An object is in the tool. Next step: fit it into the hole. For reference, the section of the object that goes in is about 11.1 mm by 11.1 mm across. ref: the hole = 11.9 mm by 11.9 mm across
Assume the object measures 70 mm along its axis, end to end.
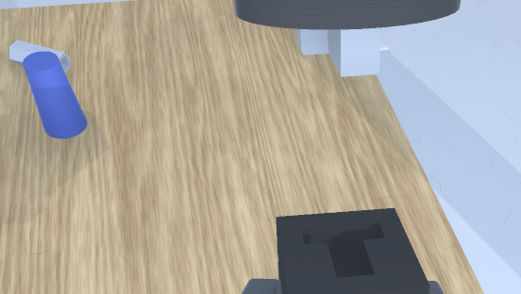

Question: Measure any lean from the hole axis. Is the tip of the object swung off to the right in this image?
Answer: Yes.

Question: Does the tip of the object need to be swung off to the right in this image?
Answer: No.

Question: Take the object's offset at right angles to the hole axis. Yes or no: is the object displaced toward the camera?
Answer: No

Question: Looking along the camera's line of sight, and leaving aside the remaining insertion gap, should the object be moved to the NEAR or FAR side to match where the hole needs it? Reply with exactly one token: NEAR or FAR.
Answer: NEAR

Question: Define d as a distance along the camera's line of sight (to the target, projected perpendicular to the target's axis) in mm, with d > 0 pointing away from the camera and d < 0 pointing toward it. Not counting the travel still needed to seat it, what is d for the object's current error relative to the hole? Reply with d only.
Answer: 3.4

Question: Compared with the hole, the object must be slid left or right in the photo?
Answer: Right

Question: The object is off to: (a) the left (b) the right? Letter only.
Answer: a

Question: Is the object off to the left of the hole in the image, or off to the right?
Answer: It's off to the left.
